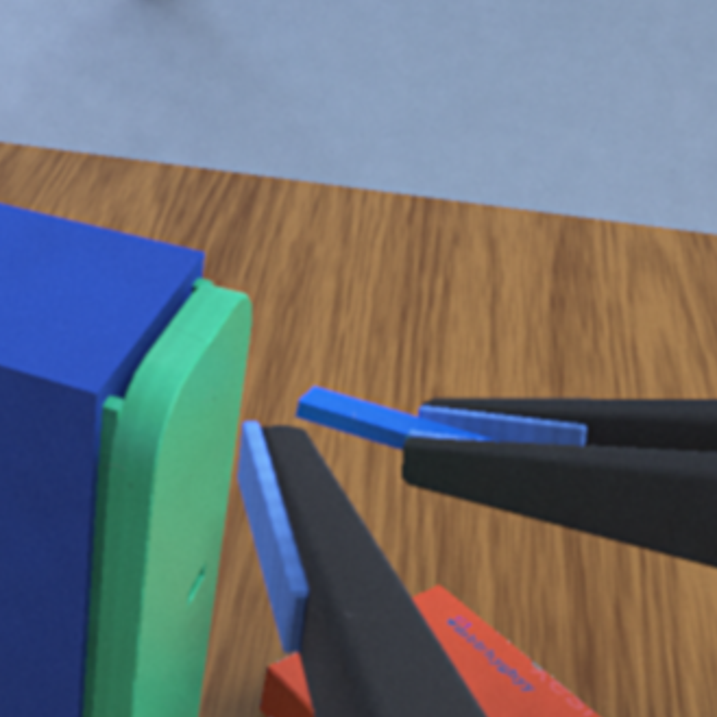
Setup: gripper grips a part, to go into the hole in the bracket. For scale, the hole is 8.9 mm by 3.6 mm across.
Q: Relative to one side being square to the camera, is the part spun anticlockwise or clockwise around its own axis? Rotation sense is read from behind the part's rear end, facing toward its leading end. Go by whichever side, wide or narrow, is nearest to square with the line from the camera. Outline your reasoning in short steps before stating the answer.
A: Across its leading end, its midline runs from [303, 409] to [306, 393]
Square to the camera, that would run from [301, 410] to [307, 392]
So it's rolled about 24° anticlockwise
Final answer: anticlockwise
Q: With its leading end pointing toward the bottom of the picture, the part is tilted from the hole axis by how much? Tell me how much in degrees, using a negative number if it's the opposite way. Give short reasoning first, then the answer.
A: Leading end at [304, 401]
10 mm back along its center line: [356, 417]
If it were straight, that would be at [357, 416]
The difference has a component of 1.6 px toward the bottom of the picture
At about 5.34 px/mm, that's 1.6 / 5.34 = 0.3 mm
Its rear end leans asin(0.3 / 10) = 2° that way, so its leading end points toward the top of the picture
Final answer: -2
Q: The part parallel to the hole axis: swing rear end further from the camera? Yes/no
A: yes
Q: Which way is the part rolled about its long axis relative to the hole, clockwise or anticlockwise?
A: clockwise
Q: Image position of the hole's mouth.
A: [196, 583]
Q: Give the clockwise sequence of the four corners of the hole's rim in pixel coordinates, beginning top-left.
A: [205, 562], [203, 576], [187, 605], [189, 591]
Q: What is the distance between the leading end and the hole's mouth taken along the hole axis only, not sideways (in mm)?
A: 9.1 mm
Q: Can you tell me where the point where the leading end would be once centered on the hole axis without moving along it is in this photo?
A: [242, 599]
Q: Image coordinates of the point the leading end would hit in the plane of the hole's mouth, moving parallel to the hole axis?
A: [258, 388]
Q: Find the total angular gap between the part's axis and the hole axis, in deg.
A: 5 degrees
